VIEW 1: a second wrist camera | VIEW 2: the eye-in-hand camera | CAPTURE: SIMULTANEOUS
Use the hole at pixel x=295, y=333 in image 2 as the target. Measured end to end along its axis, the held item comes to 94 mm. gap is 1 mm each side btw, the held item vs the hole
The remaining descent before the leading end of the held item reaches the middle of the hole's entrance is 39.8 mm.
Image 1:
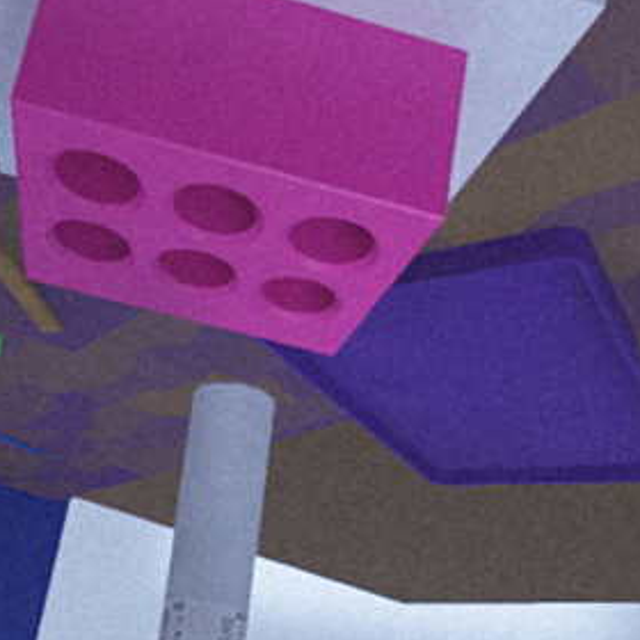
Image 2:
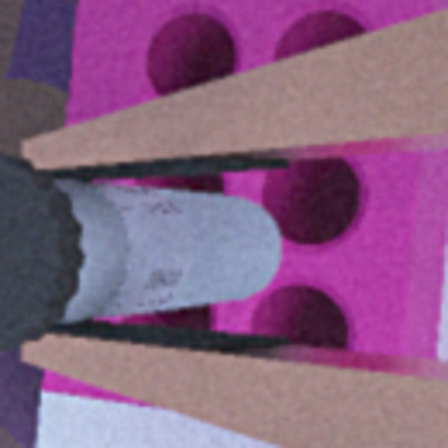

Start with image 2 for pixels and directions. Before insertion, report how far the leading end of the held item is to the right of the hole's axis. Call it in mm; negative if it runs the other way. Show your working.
Leading end at (231, 248), hole at (295, 333)
Gap along the axis ≈ 39.8 mm
Pushed straight in, it lands at (291, 259)
Its miss has a component of 2.8 px to the left
Scale that way ≈ 5.08 px/mm
Offset = 2.8 / 5.08 = 0.6 mm
Answer: -0.6
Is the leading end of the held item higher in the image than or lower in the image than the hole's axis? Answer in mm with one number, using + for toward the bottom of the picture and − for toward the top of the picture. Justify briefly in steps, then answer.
Leading end at (231, 248), hole at (295, 333)
Gap along the axis ≈ 39.8 mm
Pushed straight in, it lands at (291, 259)
Its miss has a component of 74.6 px toward the top of the picture
Scale that way ≈ 5.06 px/mm
Offset = 74.6 / 5.06 = 14.7 mm
Answer: -14.7
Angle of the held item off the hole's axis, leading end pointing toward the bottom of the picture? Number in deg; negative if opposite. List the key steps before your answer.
Leading end at (231, 248)
50 mm back along its center line: (122, 250)
If it were straight, that would be at (123, 228)
The difference has a component of 21.2 px toward the bottom of the picture
At about 7.3 px/mm, that's 21.2 / 7.3 = 2.9 mm
Its tail end leans asin(2.9 / 50) = 3° that way, so its leading end points toward the top of the picture
Answer: -3
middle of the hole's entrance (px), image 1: (329, 247)
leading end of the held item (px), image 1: (234, 395)
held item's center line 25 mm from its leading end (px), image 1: (220, 505)
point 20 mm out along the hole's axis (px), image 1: (315, 325)
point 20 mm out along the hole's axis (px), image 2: (267, 334)
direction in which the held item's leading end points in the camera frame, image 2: [0.50, 0.00, 0.87]
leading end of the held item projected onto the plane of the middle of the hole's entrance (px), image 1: (266, 235)
